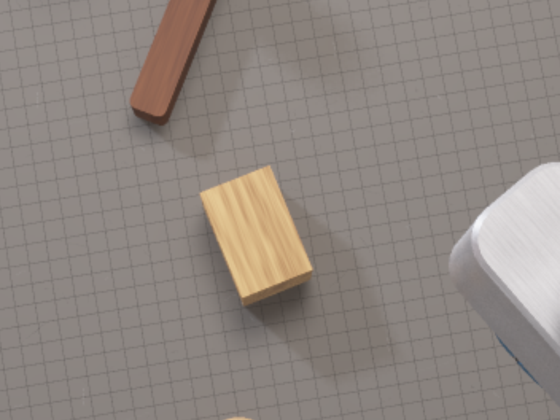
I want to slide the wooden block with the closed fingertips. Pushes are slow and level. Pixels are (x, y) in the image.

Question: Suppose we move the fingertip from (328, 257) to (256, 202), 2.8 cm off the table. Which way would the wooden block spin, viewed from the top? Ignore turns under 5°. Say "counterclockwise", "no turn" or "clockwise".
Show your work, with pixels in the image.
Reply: In the image, it goes mostly left.
The center of mass is at (256, 237).
The push's line passes above the center of mass.
Pushing left, above the center of mass, turns it counterclockwise.
Answer: counterclockwise
